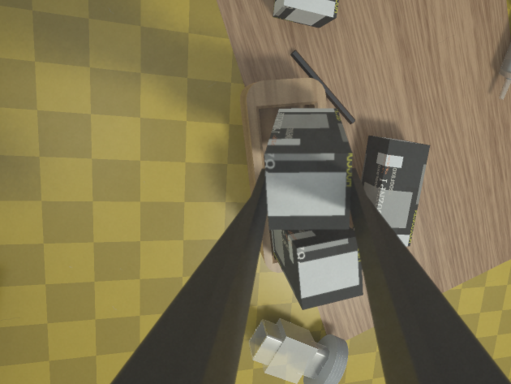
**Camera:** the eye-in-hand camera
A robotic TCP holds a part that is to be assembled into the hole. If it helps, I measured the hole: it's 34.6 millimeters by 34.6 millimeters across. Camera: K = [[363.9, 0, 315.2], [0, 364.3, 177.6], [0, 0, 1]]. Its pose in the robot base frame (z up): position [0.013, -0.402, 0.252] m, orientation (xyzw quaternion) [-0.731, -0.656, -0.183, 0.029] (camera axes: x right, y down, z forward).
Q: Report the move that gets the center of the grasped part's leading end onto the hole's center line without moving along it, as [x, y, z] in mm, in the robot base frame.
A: [-0.2, -7.2, 0.0]

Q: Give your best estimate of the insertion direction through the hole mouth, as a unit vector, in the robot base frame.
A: [0.00, 0.00, -1.00]

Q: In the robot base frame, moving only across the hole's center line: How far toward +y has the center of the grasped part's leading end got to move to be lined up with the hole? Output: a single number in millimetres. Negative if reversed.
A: -7.2

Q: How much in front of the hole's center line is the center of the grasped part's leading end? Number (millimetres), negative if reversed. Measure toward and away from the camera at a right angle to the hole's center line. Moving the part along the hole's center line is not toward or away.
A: -6.6

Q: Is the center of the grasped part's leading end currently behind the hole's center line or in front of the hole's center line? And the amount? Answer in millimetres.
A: Behind, 6.6 mm

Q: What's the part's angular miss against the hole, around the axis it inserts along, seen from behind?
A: 2 degrees clockwise

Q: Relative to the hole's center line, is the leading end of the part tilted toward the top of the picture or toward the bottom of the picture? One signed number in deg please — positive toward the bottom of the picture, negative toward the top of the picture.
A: -16

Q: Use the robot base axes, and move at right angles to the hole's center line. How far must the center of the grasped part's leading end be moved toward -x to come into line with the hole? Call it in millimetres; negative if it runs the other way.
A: 0.2

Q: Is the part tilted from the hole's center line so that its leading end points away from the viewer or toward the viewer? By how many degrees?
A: Away, 12°

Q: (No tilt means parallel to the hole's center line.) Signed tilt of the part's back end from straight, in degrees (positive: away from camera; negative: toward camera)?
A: -12°

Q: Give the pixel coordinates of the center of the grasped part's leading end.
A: (308, 136)

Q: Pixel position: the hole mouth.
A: (290, 135)

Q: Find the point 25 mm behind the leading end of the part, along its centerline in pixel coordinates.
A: (308, 150)

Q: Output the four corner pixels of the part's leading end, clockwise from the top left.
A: (279, 108), (337, 108), (335, 162), (281, 163)

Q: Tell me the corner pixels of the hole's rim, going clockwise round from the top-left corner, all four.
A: (259, 108), (315, 104), (319, 159), (265, 166)

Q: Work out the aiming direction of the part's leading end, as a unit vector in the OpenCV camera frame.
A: [-0.02, -0.40, 0.92]

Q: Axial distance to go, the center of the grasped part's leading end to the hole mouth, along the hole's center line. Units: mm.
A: Can't tell exactly when looking along the axis: about 7 to 31 mm. A look from the side would help.
